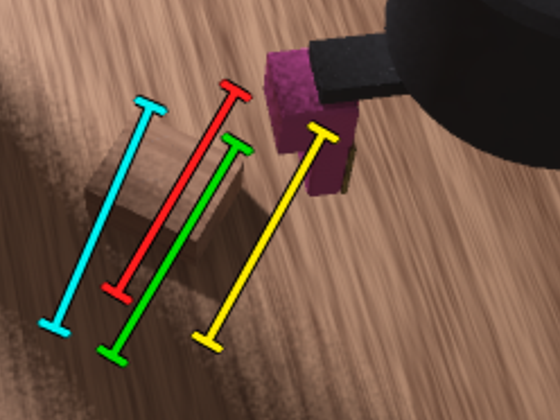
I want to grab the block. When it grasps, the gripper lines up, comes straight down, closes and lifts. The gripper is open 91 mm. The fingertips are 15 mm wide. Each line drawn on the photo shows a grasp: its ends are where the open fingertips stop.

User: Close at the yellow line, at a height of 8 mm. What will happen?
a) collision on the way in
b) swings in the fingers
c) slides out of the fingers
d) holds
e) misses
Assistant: e
